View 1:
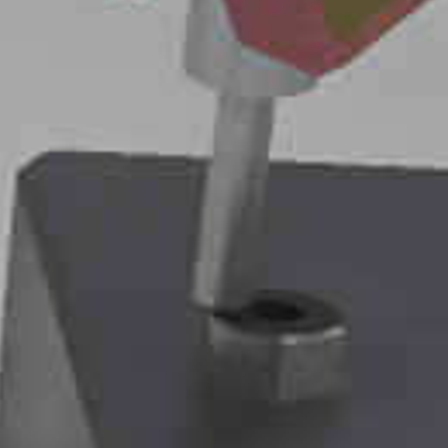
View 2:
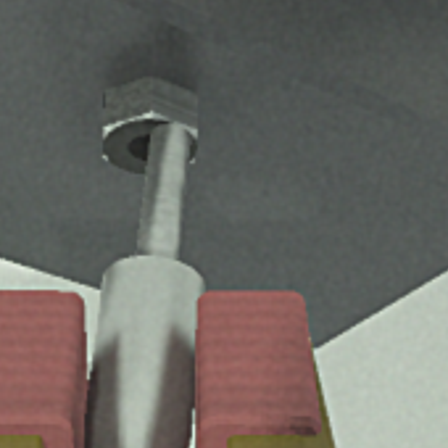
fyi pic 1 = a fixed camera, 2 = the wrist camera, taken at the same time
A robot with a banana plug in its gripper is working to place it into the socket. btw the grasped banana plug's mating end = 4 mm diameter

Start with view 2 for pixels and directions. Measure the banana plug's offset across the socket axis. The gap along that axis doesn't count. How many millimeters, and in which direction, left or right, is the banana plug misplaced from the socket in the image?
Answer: 2 mm, right
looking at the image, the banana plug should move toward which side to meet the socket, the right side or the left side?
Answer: the left side
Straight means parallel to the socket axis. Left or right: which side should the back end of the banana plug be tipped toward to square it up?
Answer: Right
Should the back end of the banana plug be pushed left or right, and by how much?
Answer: Right, 5°
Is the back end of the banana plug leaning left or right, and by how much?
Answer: Left, 5°
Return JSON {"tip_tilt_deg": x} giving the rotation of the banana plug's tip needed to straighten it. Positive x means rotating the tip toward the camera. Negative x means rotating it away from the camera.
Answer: {"tip_tilt_deg": 3}
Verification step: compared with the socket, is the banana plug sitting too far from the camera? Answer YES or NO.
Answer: NO
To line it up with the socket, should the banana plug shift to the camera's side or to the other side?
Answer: the other side
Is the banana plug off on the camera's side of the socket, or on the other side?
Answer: the camera's side
